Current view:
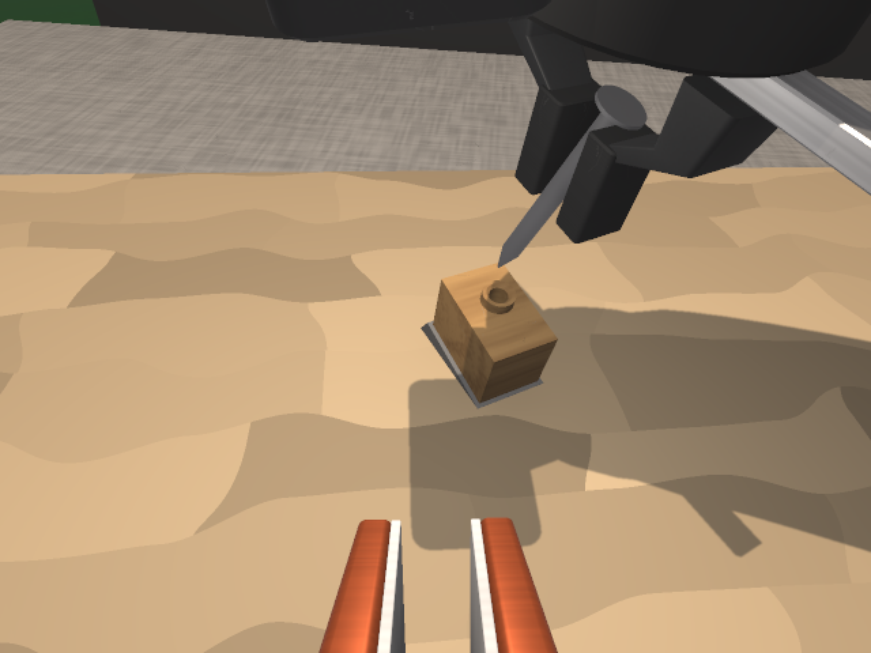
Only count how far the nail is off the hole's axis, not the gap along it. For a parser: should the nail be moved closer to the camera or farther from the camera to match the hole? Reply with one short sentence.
It should be moved farther from the camera.
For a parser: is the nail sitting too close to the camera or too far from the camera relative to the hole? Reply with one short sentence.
It is too close to the camera.
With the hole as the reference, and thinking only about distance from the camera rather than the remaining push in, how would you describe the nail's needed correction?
Further from the camera
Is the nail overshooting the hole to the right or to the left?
left
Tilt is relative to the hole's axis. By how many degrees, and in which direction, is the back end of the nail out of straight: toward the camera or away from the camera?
3°, toward the camera
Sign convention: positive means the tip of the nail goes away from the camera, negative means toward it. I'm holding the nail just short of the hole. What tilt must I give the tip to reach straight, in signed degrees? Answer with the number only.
-3
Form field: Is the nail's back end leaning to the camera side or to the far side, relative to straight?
The back end leans 3° to the camera side.
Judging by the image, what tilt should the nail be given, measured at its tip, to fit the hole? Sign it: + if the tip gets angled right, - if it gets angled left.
15°
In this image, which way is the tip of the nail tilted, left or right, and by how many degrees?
Left, 15 degrees
